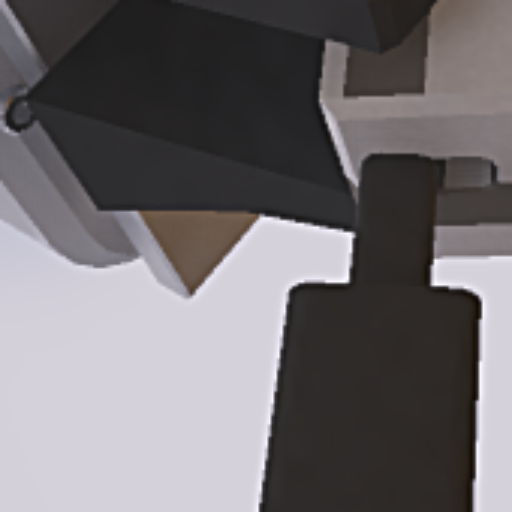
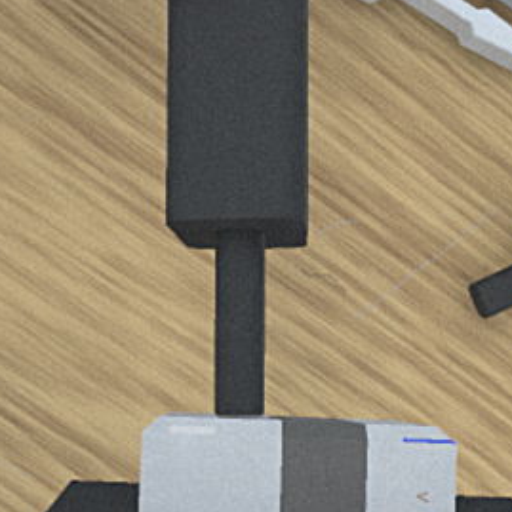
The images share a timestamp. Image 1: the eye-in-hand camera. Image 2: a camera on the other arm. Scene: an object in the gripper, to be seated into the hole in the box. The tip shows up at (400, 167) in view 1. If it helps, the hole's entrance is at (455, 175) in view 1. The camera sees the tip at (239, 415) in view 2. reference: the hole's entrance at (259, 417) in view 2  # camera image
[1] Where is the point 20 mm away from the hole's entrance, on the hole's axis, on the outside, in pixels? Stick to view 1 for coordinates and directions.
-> (442, 417)
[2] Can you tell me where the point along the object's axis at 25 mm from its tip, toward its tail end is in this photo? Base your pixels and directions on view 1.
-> (373, 477)
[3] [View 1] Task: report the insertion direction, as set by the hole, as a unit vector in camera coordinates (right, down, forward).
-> [0.02, -0.86, 0.51]
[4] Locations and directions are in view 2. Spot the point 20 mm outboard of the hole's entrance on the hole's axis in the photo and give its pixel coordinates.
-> (268, 164)
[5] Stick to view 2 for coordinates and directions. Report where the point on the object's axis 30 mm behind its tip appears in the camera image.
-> (242, 16)
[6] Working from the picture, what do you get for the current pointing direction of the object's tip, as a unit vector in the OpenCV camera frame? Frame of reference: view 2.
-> [-0.01, 1.00, -0.04]
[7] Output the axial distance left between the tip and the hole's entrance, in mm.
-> 0.2 mm
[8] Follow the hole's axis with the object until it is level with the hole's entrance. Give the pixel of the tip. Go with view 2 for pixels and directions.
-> (239, 417)
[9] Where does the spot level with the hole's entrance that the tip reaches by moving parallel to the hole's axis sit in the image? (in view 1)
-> (400, 164)
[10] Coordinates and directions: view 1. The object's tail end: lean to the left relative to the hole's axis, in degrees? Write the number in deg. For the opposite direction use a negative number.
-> 0
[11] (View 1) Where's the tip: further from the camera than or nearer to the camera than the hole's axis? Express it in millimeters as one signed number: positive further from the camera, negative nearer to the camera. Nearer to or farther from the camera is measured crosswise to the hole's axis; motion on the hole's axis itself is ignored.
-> -0.9
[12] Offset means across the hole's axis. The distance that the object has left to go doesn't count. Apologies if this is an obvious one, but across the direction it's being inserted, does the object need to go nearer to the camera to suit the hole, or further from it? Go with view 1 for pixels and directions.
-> further
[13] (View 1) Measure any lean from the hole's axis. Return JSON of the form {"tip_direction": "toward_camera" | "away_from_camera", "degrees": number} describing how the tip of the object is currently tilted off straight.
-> {"tip_direction": "away_from_camera", "degrees": 2}
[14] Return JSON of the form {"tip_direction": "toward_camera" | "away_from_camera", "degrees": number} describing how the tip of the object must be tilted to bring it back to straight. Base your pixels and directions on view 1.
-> {"tip_direction": "toward_camera", "degrees": 2}
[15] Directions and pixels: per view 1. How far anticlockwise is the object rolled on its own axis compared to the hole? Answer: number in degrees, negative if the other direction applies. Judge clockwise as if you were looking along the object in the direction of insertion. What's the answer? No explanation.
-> -7
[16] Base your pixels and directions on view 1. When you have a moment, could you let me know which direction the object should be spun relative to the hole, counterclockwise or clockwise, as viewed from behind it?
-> Counterclockwise
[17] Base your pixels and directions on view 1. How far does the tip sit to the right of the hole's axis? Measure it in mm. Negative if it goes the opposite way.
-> -4.2
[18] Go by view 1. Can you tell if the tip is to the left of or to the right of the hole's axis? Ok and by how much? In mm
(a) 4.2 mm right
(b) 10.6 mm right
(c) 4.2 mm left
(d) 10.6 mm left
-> c
